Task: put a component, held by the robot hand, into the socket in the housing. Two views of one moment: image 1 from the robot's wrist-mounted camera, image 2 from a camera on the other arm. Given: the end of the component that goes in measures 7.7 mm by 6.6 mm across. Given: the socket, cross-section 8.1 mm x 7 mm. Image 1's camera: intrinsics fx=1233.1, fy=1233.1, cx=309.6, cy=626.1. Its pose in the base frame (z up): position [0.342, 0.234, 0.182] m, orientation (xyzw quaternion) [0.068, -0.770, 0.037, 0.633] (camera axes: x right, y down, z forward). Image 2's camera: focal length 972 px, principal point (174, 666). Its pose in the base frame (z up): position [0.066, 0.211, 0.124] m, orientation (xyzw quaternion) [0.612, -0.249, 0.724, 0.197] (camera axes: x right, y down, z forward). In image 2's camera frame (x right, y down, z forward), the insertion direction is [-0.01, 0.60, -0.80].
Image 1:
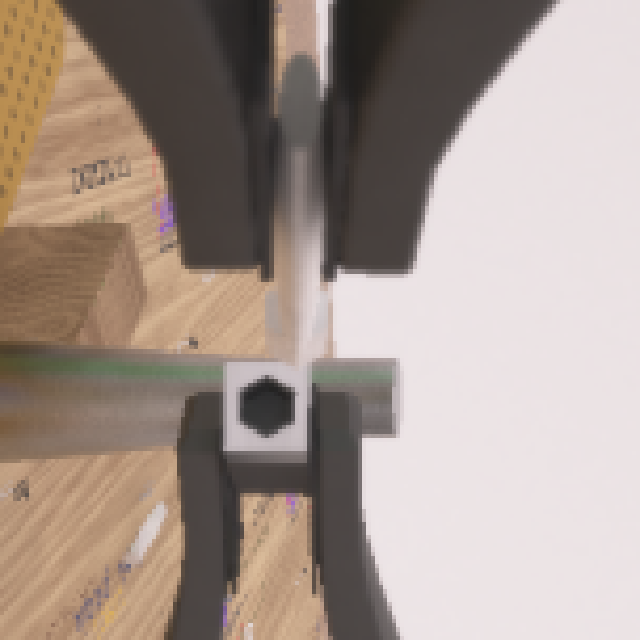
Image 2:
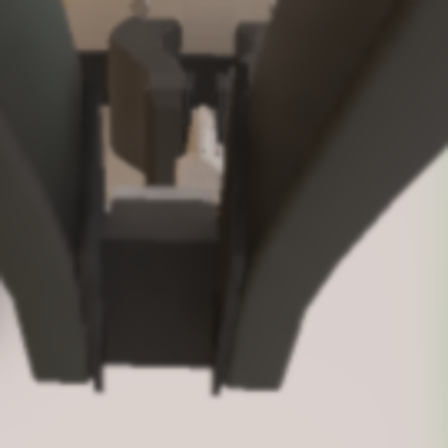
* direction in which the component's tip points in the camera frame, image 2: [-0.03, 0.60, -0.80]
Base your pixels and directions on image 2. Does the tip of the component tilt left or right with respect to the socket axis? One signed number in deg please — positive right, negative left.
-1
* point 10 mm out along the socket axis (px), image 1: (263, 380)
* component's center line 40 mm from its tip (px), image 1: (299, 150)
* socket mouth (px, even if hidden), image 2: (163, 244)
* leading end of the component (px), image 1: (296, 338)
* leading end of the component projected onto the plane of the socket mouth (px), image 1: (300, 415)
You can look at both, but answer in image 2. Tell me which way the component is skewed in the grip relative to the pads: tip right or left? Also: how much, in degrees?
0°
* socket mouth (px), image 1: (266, 406)
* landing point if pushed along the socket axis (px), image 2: (202, 235)
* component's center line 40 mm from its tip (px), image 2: (202, 138)
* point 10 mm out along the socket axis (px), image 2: (164, 224)
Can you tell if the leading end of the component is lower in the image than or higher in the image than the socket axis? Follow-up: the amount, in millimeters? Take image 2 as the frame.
higher, 1.1 mm
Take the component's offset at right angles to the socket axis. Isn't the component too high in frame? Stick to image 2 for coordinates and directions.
Yes
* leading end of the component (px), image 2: (199, 186)
